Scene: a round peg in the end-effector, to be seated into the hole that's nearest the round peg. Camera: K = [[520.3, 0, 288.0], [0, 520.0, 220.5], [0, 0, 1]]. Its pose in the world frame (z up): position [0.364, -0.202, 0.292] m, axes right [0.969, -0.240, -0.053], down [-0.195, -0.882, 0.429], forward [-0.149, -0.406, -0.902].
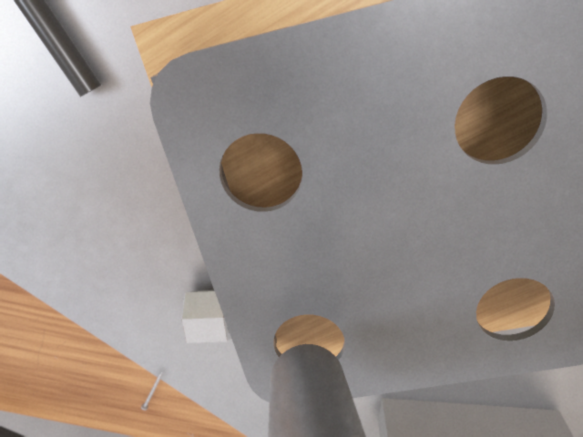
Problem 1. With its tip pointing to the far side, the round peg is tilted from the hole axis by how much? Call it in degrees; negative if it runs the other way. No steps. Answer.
+22
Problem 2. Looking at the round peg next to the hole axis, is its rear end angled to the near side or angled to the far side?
near side
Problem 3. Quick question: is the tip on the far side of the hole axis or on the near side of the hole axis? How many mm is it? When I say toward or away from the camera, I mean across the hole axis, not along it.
0 mm
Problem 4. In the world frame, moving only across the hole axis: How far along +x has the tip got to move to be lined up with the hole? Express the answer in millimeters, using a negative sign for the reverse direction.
0
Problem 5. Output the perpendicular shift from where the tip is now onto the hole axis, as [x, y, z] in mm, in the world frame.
[0.2, -0.2, 0.0]
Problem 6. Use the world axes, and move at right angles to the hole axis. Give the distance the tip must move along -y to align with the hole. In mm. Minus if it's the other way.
0
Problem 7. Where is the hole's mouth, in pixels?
(309, 343)
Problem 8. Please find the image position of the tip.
(307, 380)
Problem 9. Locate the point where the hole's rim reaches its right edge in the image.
(344, 345)
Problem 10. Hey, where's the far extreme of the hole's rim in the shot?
(308, 371)
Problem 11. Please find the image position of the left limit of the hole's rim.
(273, 342)
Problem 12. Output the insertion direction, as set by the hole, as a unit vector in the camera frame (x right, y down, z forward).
[0.05, -0.43, 0.90]
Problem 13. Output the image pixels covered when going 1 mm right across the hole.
3.3
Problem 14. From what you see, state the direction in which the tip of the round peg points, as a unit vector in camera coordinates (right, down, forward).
[-0.02, -0.07, 1.00]
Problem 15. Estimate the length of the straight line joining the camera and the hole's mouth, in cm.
16.3 cm
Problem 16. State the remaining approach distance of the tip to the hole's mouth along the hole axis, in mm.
16 mm
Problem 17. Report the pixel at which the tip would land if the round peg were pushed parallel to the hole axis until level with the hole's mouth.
(308, 343)
